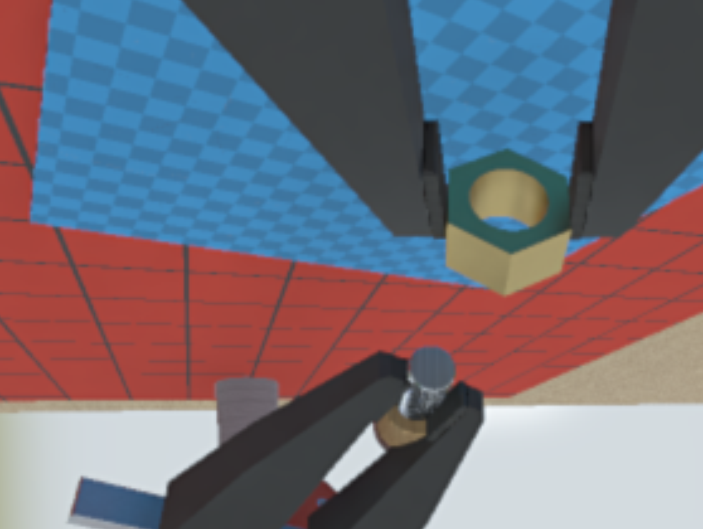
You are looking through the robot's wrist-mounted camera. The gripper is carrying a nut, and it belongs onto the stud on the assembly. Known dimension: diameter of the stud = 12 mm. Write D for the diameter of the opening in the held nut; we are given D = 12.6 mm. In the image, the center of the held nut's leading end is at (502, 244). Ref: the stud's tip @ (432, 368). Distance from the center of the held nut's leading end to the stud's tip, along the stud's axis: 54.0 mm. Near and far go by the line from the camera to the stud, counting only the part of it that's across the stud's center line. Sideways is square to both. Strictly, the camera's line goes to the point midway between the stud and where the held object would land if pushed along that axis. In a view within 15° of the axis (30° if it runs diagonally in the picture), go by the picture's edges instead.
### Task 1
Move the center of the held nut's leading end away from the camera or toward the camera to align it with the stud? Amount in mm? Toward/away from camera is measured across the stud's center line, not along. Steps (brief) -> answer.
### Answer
Leading end at (502, 244), stud at (432, 368)
Gap along the axis ≈ 54.0 mm
Pushed straight on, it lands at (447, 354)
Its miss has a component of 18.5 px away from the camera
Scale that way ≈ 3.87 px/mm
Offset = 18.5 / 3.87 = 4.8 mm
Final answer: 4.8 mm toward
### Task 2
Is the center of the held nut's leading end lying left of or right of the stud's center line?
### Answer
right
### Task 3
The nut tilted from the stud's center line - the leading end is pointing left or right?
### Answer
right
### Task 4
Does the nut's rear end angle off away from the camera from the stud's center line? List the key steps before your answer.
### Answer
Leading end at (502, 244)
10 mm back along its center line: (509, 200)
If it were straight, that would be at (518, 213)
The difference has a component of 8.2 px away from the camera
At about 5.51 px/mm, that's 8.2 / 5.51 = 1.5 mm
Its rear end leans asin(1.5 / 10) = 9° that way, so its leading end points toward the camera
Final answer: yes
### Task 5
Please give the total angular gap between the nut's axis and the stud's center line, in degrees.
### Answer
15
